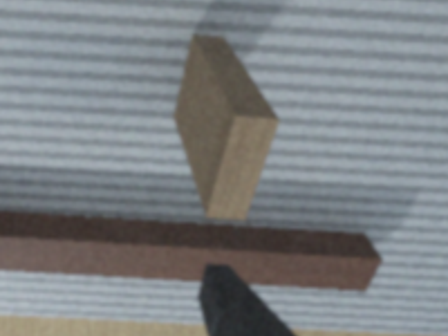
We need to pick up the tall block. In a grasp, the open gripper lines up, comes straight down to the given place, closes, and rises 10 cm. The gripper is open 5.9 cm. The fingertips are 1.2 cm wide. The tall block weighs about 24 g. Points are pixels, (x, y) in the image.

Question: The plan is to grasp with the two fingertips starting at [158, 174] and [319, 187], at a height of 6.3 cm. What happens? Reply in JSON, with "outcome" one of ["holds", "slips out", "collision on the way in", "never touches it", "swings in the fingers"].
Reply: {"outcome": "holds"}
